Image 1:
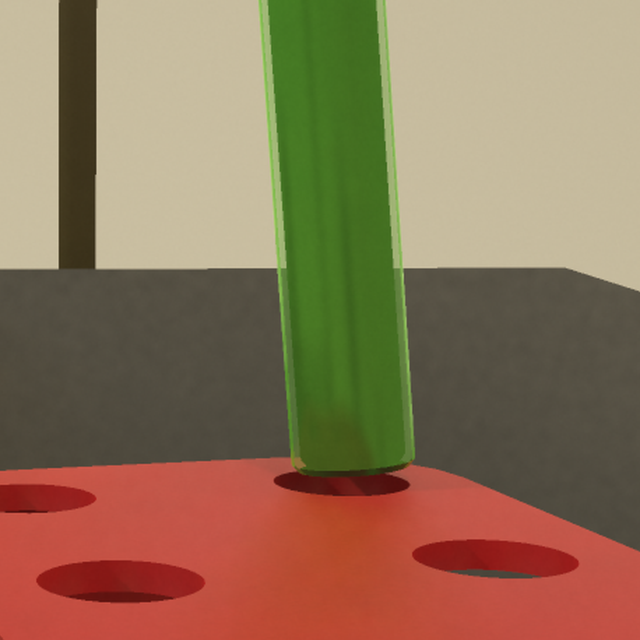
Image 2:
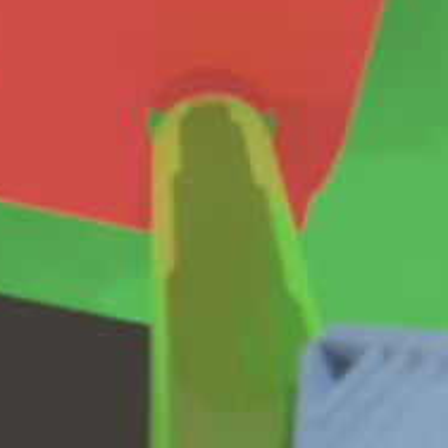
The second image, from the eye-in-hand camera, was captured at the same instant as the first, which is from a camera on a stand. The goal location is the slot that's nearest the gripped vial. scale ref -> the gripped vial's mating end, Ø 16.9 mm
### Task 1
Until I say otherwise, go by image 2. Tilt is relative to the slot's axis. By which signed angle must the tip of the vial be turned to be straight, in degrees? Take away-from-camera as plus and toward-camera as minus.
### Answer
-4°
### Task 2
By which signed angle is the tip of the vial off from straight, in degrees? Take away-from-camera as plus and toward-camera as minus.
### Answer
+4°
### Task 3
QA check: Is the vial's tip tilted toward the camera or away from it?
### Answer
The tip is tilted 4° away from the camera.
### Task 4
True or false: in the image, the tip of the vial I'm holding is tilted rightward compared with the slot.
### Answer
False
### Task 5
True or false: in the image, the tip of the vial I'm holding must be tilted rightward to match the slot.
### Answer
True
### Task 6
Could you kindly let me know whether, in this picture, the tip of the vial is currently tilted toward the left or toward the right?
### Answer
The tip is tilted toward the left.
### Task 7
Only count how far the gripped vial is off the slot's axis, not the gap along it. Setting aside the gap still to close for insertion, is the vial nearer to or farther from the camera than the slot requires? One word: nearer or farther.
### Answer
farther
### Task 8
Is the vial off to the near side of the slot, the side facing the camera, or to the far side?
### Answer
far
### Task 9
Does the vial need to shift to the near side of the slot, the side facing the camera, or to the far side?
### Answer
near
